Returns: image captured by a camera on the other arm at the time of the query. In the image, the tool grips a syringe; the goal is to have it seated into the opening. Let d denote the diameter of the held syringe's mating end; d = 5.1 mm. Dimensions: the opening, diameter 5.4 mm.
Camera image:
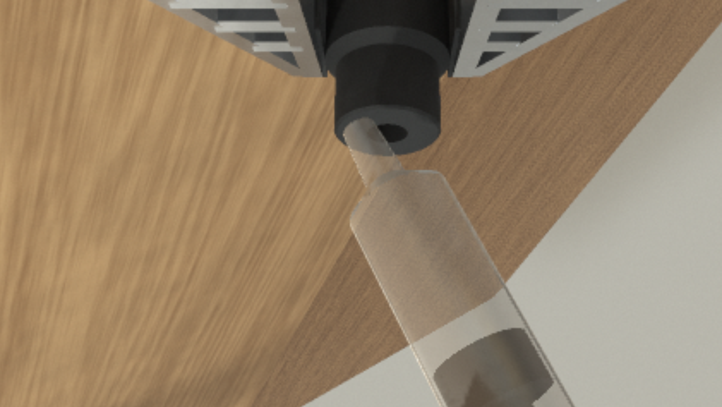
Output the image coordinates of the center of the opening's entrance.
(387, 133)
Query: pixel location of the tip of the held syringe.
(358, 128)
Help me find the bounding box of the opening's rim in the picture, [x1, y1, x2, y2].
[367, 124, 407, 142]
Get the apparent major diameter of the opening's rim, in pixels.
40 px
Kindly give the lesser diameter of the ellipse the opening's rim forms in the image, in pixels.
19 px
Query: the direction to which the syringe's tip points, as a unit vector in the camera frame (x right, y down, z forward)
[-0.42, -0.80, 0.44]
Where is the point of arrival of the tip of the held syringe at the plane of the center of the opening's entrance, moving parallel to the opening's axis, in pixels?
(359, 96)
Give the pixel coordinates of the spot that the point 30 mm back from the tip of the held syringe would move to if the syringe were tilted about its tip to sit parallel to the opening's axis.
(355, 372)
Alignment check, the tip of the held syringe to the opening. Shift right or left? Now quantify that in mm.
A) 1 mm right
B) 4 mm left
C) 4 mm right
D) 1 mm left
C
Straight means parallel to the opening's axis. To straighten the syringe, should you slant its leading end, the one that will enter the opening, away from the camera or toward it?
toward
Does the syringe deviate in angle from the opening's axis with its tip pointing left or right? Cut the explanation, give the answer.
Left
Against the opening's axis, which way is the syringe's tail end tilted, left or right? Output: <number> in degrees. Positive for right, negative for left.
25
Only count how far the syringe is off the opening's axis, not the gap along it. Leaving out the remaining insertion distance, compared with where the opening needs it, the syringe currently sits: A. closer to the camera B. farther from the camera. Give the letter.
A
